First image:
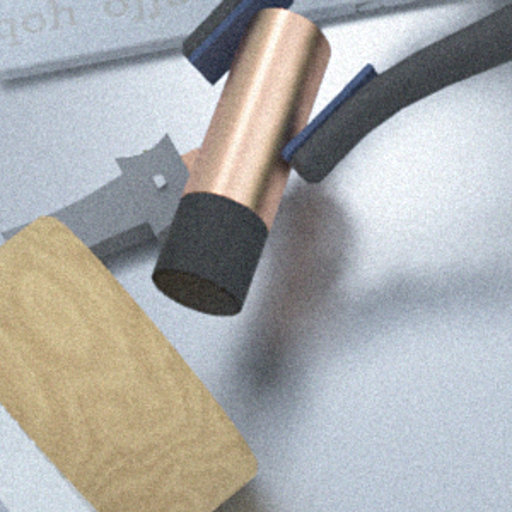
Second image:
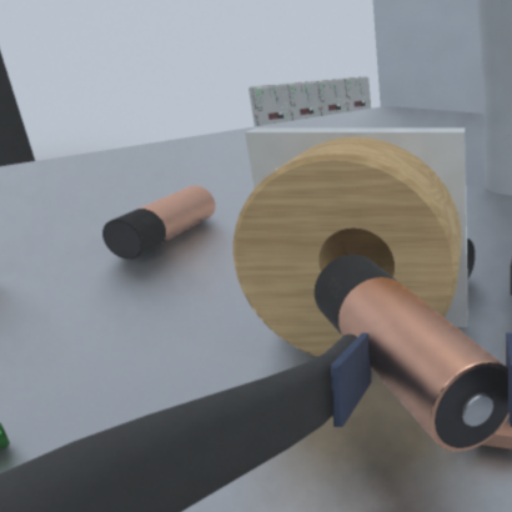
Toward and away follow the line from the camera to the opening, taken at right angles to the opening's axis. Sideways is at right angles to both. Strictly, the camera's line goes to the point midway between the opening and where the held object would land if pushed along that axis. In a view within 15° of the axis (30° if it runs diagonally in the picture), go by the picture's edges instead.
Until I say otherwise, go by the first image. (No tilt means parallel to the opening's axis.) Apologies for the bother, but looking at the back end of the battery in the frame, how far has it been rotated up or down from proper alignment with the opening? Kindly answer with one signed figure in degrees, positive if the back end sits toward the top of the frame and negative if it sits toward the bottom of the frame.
+28°
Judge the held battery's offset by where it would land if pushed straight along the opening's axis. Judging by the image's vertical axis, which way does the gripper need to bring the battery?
Up
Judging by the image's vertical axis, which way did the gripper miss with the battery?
Down
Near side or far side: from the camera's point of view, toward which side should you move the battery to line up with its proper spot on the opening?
Near side
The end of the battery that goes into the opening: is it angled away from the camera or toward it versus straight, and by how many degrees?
Toward the camera, 18°
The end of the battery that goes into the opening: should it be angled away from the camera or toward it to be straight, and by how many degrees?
Away from the camera, 18°
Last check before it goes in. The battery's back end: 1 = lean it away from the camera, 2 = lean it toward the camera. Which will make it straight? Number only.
2
